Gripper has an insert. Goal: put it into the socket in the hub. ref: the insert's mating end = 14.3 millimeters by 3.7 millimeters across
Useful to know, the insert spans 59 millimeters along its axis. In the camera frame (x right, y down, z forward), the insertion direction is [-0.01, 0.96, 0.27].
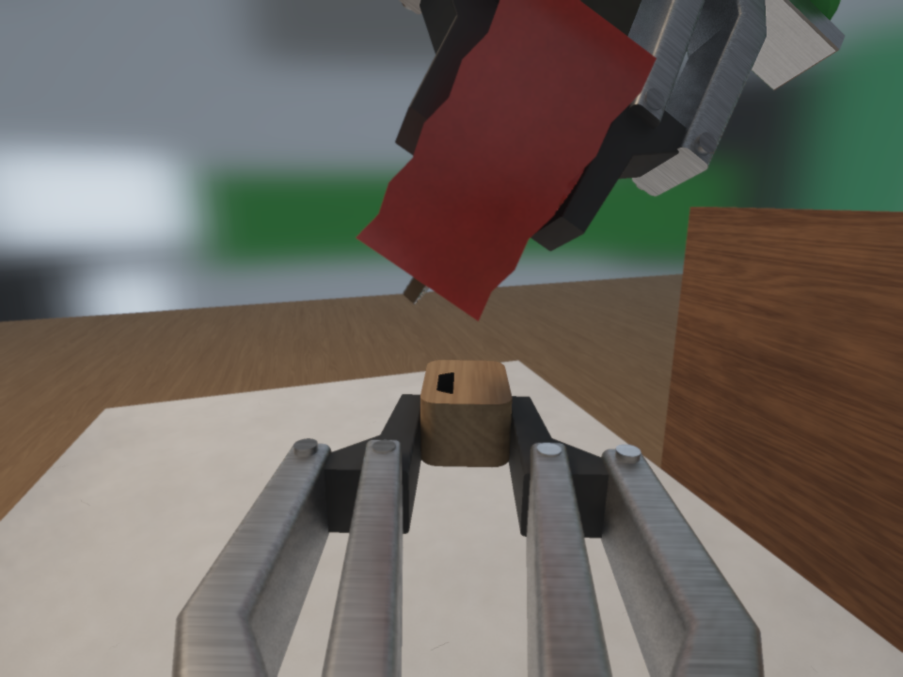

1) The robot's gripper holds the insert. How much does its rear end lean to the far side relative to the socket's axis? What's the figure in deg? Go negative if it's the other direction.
-4
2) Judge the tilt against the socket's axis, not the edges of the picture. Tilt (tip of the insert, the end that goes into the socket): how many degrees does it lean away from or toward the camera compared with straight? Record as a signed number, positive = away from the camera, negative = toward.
4°
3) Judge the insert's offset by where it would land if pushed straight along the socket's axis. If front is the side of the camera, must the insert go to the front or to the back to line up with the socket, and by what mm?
To the back, 8.7 mm.
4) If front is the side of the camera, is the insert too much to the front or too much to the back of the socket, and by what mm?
Too much to the front, 8.7 mm.
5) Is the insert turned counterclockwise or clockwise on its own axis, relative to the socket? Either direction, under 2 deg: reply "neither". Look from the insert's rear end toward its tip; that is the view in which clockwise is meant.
clockwise
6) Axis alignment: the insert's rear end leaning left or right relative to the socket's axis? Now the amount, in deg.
33 deg right
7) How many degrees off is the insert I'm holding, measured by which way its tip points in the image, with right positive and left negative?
-33°
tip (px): (413, 294)
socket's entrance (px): (445, 382)
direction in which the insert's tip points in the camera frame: [-0.56, 0.79, 0.25]
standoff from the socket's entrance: 24.1 mm
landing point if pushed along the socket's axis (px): (414, 396)
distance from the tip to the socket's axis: 11.5 mm
